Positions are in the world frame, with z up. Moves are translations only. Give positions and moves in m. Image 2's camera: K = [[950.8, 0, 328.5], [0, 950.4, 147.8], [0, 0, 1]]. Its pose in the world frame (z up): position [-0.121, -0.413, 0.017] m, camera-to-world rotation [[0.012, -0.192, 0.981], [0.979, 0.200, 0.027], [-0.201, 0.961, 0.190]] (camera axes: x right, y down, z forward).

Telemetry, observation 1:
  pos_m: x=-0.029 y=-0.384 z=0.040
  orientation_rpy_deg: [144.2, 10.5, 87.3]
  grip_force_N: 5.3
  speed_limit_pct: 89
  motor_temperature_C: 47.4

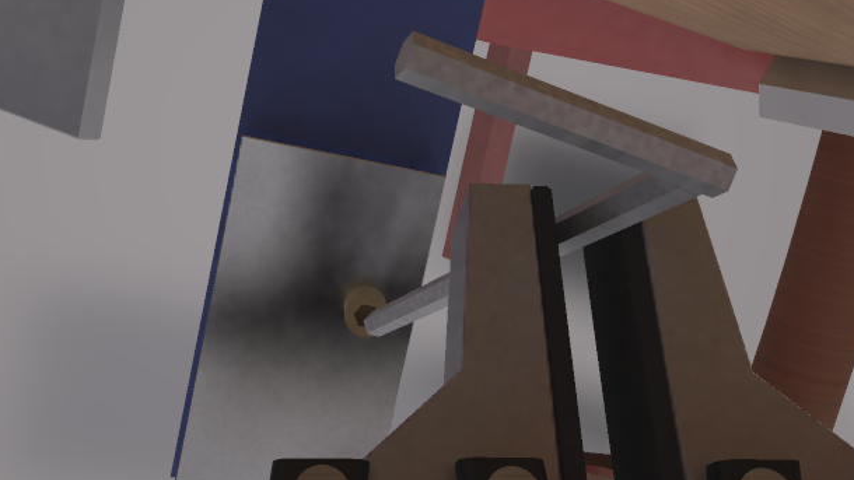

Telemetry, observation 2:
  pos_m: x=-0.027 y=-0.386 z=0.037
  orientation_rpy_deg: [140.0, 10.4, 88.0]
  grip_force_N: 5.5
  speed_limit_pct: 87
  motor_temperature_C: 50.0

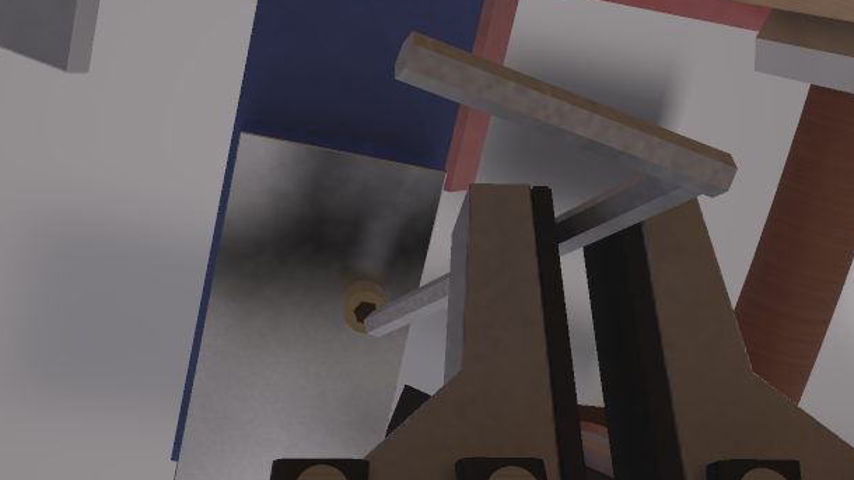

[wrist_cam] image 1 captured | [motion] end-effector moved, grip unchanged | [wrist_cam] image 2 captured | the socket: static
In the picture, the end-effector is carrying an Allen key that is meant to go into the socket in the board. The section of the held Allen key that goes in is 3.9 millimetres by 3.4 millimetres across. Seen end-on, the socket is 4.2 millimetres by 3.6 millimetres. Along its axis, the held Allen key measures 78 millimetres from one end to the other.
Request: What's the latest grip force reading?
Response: 5.5 N

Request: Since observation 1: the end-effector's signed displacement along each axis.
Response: x=0.002 y=-0.002 z=-0.003

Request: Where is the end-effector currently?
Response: x=-0.027 y=-0.386 z=0.037
